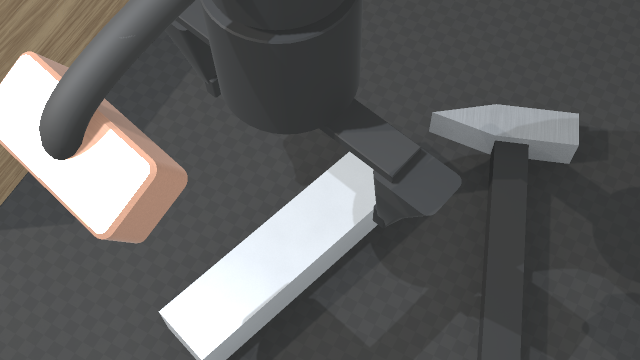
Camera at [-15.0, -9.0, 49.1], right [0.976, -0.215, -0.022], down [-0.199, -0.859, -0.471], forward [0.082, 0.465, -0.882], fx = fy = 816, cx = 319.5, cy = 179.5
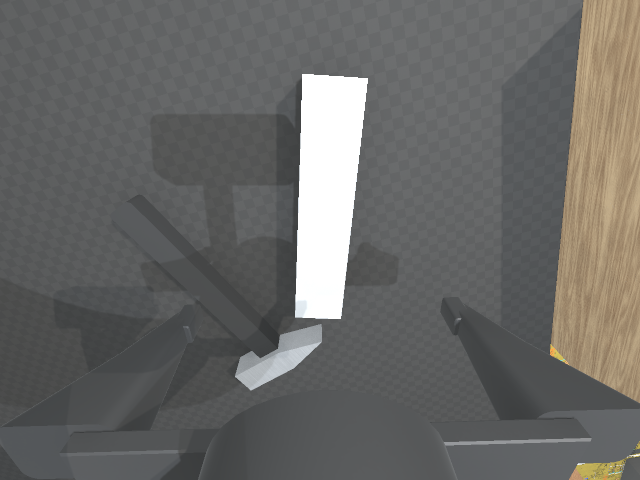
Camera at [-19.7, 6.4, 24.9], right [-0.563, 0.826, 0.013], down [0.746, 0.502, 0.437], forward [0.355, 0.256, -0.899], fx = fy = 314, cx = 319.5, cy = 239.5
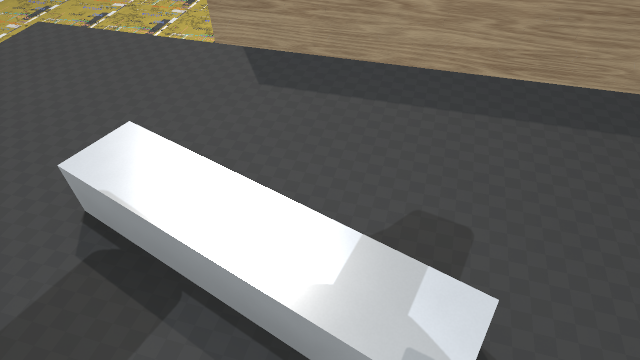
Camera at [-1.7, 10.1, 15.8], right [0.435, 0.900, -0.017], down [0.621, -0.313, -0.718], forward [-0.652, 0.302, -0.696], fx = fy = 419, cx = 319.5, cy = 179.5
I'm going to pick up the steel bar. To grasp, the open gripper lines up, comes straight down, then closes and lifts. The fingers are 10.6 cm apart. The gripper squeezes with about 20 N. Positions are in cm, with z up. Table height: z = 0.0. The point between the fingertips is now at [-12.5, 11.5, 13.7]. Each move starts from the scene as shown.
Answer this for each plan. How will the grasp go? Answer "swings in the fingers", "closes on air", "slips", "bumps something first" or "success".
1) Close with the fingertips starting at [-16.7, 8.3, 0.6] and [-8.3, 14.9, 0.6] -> bumps something first
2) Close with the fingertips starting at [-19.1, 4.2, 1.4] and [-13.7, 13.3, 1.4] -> bumps something first
